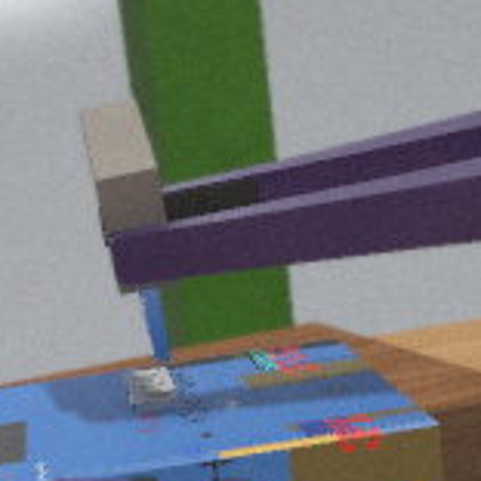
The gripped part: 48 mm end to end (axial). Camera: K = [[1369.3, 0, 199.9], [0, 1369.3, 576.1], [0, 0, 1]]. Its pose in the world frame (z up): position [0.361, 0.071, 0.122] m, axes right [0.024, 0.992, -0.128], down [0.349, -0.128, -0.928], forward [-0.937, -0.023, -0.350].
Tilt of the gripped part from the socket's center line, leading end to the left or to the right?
right

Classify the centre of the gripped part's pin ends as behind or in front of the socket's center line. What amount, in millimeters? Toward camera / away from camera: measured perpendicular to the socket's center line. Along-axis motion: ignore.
Unclear from this view: probably between 10.0 mm in front and 4.0 mm behind. A closer look or another angle would help.

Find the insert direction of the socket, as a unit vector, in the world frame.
[0.00, 0.00, -1.00]

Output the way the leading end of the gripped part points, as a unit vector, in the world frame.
[-0.36, 0.05, -0.93]

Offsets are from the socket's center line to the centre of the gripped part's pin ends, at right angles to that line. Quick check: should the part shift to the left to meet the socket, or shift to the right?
It should shift to the left.

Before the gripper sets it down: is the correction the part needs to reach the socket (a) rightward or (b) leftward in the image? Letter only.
b

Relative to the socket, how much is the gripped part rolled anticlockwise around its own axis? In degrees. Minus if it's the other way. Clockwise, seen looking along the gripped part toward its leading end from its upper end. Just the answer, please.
0

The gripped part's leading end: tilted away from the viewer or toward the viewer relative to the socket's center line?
away

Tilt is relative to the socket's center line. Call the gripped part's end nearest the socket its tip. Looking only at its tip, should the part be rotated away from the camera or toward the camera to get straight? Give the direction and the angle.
Toward the camera, 21°

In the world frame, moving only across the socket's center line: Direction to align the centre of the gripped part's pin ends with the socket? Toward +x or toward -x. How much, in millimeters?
Hard to tell from this view: probably between 12.0 mm -x and 3.0 mm +x. A closer look or another angle would help.

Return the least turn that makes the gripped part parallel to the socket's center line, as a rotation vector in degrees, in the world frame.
[-3, -21, 0]

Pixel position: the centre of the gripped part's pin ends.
(155, 330)

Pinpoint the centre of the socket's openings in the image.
(150, 383)

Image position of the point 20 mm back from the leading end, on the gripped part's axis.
(140, 255)

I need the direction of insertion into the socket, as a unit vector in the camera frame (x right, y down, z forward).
[0.13, 0.93, 0.35]

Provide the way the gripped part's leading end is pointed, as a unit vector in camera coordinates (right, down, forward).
[0.16, 0.74, 0.66]

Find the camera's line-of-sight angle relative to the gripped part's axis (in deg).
59

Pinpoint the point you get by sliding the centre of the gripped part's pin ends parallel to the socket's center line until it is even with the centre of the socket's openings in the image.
(163, 384)
